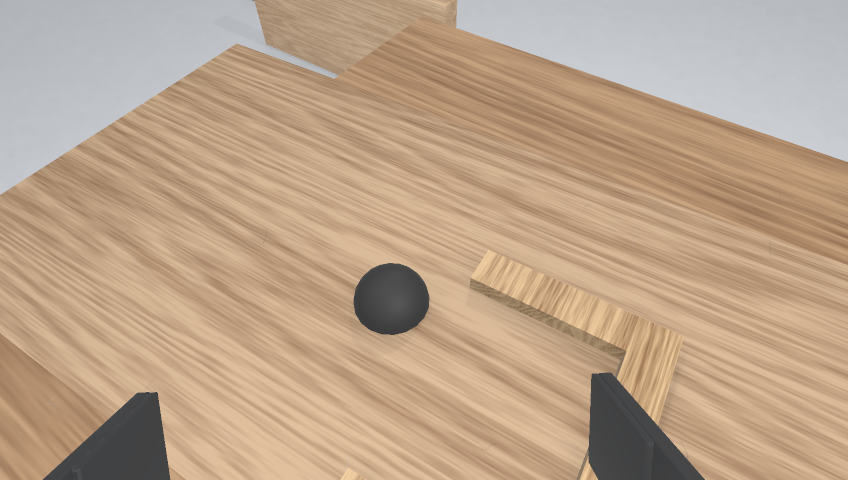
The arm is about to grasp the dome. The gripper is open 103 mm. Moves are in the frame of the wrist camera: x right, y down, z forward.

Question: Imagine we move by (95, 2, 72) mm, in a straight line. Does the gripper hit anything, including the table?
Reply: No.

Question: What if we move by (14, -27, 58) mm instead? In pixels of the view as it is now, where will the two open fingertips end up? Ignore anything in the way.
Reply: (288, 297) and (574, 286)

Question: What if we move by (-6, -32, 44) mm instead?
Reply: (216, 287) and (527, 275)
